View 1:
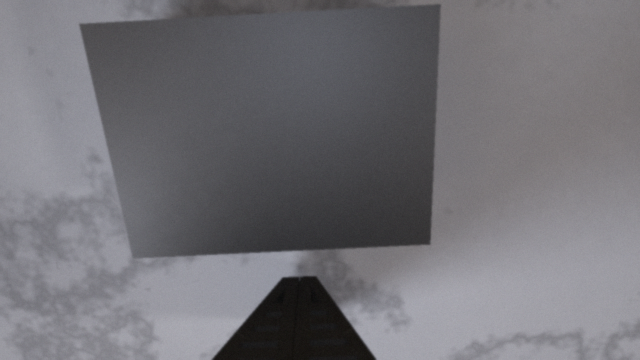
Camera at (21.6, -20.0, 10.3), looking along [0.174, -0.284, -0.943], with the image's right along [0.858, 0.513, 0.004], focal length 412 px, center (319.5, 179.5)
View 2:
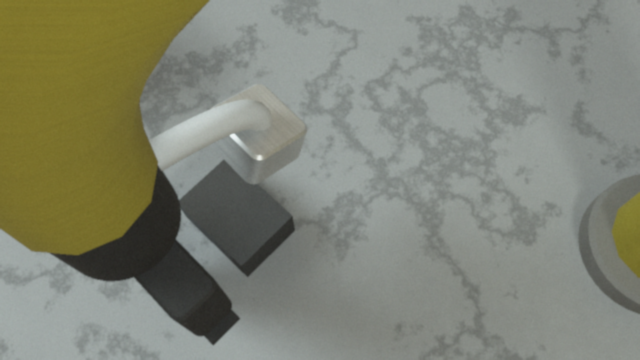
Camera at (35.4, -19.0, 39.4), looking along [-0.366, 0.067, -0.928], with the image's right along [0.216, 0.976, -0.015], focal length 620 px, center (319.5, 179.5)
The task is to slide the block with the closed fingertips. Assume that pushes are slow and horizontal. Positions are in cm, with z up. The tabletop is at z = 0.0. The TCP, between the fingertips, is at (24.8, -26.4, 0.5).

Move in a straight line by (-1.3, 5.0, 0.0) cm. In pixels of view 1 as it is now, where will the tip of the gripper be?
(358, 132)

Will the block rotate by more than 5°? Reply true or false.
true
